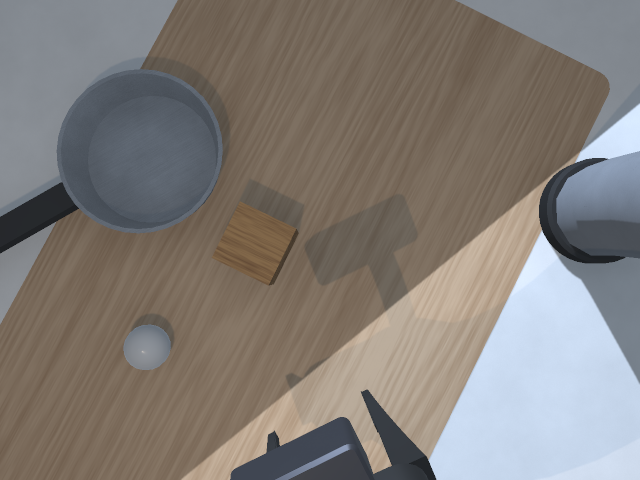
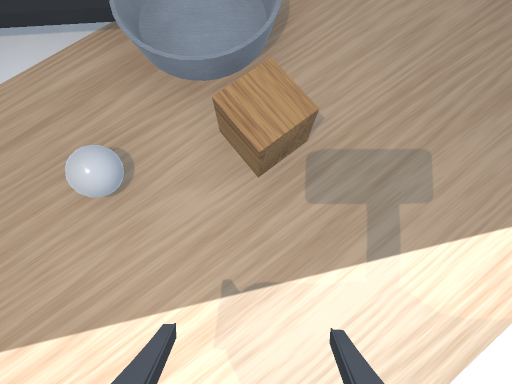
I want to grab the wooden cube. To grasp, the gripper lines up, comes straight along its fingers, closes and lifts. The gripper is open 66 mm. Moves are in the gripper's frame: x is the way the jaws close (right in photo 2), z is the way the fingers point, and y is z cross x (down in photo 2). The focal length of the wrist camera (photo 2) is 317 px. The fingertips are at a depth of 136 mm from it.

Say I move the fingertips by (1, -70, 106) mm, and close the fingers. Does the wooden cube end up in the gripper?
No.

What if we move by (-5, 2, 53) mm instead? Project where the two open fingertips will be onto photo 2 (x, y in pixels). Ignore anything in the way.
(191, 280) and (302, 283)

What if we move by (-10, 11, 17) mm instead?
(165, 329) and (300, 333)

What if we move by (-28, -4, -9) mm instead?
(99, 332) and (264, 338)

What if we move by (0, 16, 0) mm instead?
(176, 363) and (327, 368)

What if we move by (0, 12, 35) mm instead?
(192, 313) and (314, 317)

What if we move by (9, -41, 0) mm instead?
(197, 239) and (358, 244)

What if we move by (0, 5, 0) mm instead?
(176, 340) and (329, 345)

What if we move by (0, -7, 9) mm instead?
(181, 304) and (326, 308)
